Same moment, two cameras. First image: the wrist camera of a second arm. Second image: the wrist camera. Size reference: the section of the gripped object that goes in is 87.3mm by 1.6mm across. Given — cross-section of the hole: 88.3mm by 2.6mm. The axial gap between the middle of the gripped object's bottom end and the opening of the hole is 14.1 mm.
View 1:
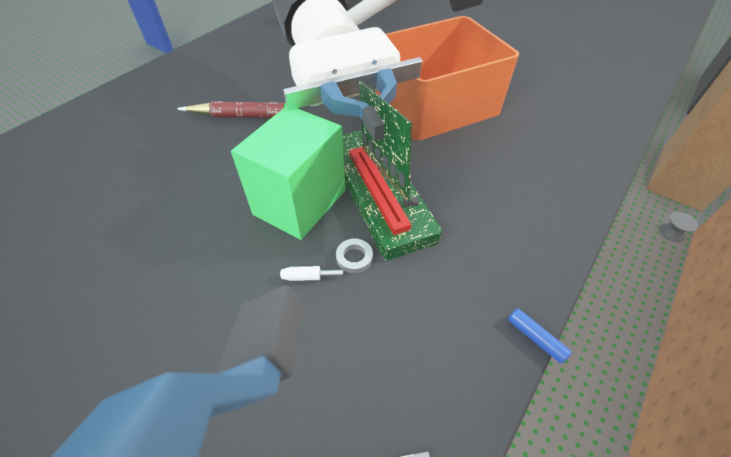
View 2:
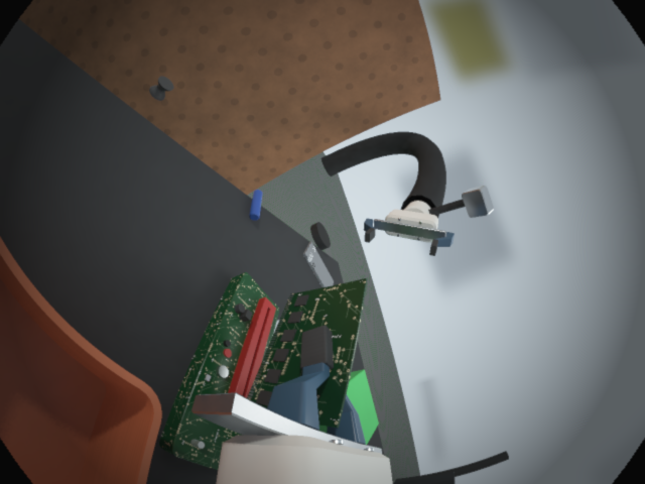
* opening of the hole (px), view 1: (377, 184)
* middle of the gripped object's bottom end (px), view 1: (383, 173)
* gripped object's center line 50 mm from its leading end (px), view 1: (382, 114)
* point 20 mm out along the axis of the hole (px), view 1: (378, 166)
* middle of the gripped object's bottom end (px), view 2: (269, 345)
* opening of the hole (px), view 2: (255, 355)
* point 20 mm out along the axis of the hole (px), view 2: (278, 351)
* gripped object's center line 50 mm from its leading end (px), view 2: (336, 343)
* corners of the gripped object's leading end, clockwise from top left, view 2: (289, 296), (290, 297), (246, 403), (244, 402)
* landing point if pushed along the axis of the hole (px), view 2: (253, 348)
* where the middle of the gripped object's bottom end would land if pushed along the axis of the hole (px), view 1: (383, 186)
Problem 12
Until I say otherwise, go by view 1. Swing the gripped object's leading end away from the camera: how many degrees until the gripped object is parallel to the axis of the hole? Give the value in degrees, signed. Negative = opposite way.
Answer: 12
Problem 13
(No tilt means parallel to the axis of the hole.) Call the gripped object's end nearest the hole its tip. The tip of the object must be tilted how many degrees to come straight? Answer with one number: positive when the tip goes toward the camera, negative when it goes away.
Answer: -12°
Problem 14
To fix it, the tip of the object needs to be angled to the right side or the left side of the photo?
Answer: It needs to be angled to the left side.
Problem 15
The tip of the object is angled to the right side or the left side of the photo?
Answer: It is angled to the right side.
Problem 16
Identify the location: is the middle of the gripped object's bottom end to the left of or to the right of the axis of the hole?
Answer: right
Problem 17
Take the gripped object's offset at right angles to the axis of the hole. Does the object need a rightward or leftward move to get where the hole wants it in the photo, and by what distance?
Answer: Leftward, 4.6 mm
